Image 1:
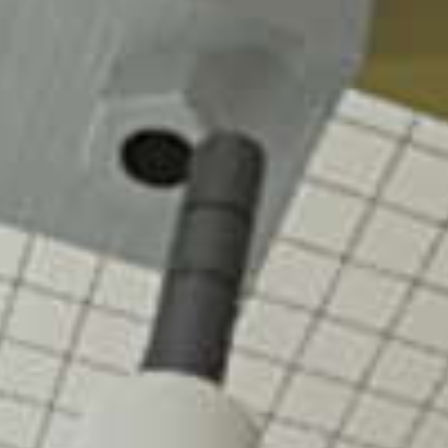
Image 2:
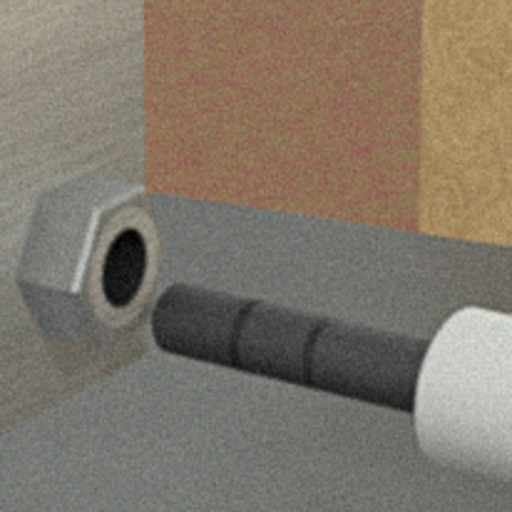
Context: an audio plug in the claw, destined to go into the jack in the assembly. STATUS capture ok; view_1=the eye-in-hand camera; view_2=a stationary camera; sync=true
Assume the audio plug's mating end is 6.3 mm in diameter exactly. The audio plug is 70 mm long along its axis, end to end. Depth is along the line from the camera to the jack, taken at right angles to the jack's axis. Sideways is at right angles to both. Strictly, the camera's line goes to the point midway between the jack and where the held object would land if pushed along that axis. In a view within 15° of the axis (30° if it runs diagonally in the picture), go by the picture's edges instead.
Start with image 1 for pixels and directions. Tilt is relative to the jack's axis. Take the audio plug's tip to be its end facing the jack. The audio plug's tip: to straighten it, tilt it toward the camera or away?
Away, by 2°.

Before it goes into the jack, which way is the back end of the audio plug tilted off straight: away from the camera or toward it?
The back end is tilted 2° away from the camera.

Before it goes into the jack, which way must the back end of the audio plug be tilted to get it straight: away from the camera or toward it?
The back end must be tilted 2° toward the camera.

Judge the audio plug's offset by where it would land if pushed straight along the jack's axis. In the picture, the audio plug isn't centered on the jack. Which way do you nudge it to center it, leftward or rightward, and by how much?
Leftward, 6.0 mm

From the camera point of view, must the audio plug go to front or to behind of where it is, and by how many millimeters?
To behind, 3.6 mm

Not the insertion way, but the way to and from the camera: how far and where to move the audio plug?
3.6 mm farther from the camera
